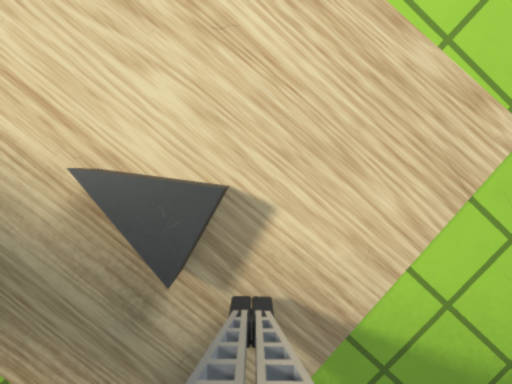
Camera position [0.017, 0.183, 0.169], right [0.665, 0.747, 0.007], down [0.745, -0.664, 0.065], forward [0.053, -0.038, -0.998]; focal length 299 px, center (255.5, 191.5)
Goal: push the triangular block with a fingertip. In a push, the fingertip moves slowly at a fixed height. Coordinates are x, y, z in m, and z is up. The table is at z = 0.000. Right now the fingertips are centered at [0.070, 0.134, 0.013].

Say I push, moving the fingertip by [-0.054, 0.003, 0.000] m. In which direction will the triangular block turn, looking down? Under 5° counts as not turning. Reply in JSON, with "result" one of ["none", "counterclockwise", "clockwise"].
{"result": "none"}
